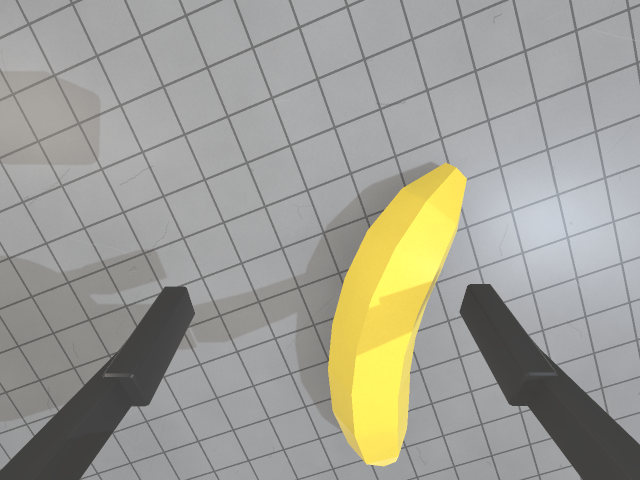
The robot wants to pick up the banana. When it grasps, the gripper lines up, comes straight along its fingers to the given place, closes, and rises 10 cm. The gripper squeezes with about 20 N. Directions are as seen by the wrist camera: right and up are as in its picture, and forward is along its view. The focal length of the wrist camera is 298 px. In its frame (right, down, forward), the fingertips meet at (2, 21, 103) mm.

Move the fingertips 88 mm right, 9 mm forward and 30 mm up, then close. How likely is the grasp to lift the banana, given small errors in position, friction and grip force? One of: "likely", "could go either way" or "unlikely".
unlikely
